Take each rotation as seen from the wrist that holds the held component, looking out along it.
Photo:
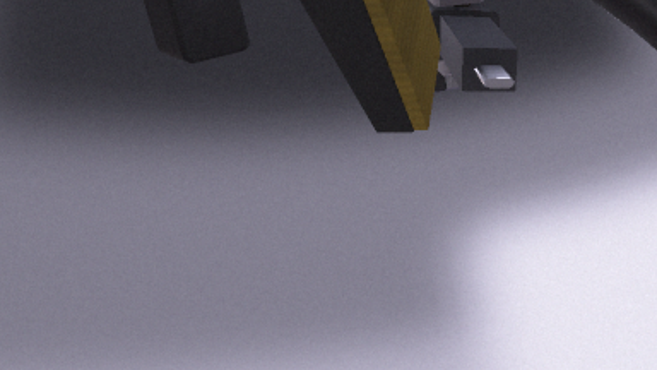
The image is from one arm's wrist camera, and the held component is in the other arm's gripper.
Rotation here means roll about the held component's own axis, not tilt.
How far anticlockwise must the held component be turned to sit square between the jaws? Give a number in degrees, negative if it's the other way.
-9
